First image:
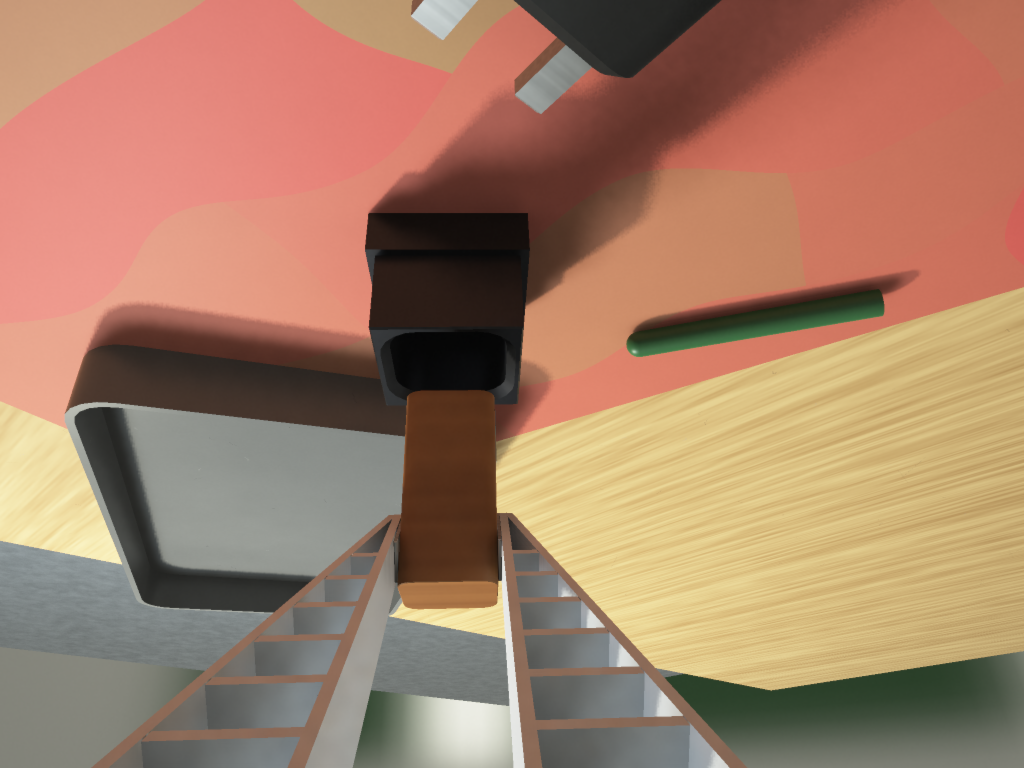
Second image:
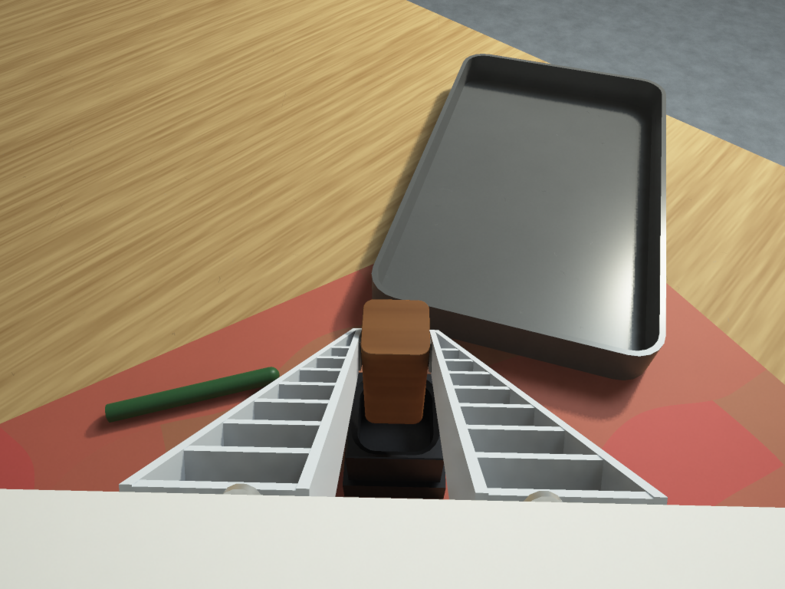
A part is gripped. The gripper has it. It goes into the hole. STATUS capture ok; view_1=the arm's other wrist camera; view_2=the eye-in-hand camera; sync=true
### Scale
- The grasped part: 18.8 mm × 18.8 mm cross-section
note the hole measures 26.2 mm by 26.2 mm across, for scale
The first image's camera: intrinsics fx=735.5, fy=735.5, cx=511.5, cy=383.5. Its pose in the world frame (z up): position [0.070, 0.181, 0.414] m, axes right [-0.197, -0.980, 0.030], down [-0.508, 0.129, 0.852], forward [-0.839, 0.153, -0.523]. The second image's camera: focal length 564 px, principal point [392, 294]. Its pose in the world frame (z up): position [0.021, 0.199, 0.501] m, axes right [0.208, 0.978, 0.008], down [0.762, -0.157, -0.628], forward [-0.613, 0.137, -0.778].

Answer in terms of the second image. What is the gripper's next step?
It's lined up and straight, so slide it straight in.
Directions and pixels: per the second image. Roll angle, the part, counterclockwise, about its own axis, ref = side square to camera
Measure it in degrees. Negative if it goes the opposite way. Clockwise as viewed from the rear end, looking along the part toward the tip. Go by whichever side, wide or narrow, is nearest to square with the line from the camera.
0
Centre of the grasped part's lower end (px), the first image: [451, 411]
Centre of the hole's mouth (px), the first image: [449, 370]
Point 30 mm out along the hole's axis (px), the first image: [447, 490]
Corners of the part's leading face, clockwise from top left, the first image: [405, 390], [494, 389], [493, 431], [413, 432]
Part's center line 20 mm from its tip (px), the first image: [450, 495]
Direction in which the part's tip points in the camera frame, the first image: [-0.03, -0.85, 0.52]
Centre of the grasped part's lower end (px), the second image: [394, 397]
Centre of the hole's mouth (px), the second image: [395, 413]
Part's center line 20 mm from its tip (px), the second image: [394, 366]
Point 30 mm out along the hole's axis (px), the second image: [397, 368]
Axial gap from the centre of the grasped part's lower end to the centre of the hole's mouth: 11.0 mm
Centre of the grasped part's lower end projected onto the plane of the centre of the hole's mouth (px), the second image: [393, 413]
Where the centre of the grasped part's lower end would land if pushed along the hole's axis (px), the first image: [452, 370]
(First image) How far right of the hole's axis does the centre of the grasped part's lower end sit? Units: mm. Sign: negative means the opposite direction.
0.6
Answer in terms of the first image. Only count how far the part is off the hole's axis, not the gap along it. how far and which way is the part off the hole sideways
0.6 mm right
